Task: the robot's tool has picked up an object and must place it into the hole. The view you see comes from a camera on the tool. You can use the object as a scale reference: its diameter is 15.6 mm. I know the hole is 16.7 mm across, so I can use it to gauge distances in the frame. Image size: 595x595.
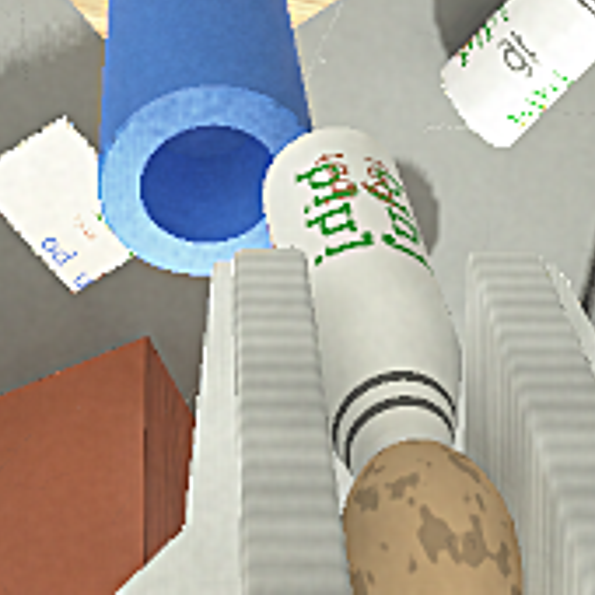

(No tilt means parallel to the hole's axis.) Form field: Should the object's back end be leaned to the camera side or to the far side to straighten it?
The back end should be leaned 5° to the far side.

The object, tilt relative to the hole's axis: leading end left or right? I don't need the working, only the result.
Left

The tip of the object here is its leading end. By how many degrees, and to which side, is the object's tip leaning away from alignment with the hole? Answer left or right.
2 degrees, left

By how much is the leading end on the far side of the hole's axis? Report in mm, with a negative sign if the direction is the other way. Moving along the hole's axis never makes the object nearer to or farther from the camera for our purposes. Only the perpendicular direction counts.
-2.3

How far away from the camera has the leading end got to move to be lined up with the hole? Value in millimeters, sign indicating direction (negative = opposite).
2.3

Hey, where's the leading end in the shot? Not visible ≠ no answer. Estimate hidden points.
(330, 187)

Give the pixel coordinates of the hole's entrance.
(209, 184)

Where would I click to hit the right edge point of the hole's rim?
(279, 174)

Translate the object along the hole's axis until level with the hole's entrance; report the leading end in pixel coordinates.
(322, 151)

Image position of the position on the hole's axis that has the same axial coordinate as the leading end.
(212, 222)

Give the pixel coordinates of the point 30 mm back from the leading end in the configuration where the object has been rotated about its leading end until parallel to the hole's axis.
(389, 475)
